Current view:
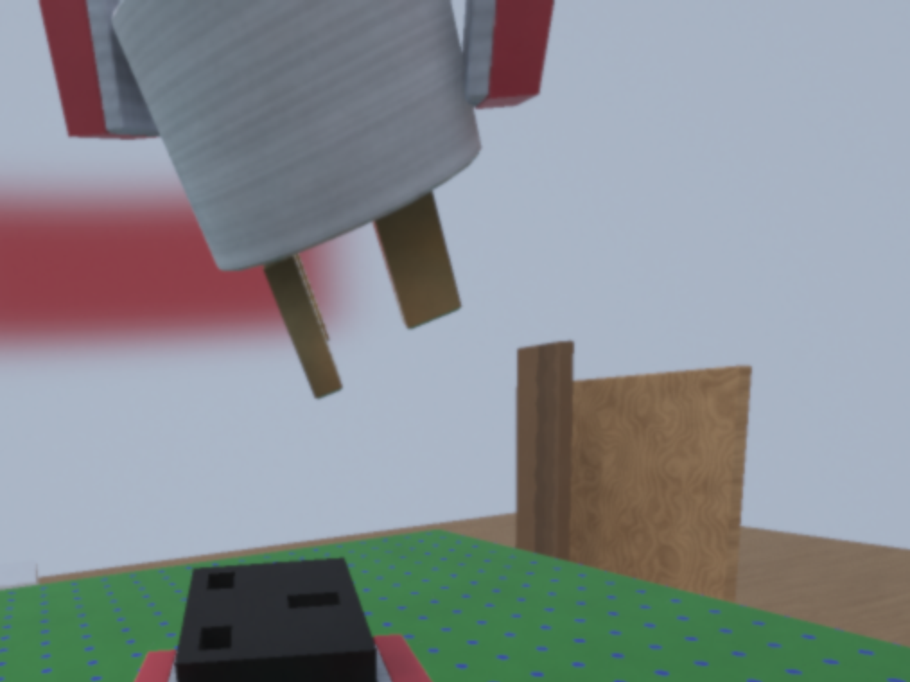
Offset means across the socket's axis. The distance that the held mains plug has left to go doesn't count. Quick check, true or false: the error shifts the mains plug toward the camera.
True
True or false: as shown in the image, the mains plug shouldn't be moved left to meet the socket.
False
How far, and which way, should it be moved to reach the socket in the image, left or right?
19 mm left
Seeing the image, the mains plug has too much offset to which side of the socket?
The right
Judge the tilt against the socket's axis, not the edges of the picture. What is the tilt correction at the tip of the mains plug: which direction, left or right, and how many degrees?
Left, 18°
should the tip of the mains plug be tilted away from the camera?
no
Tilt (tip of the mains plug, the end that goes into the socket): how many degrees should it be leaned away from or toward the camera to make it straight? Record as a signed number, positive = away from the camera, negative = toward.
-13°
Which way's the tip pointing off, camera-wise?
Away from the camera.
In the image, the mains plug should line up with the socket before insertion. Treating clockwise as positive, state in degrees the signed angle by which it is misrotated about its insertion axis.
+4°
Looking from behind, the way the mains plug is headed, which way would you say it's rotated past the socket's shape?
Clockwise.
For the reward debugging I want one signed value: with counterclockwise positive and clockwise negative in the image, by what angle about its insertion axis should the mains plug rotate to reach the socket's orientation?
4°
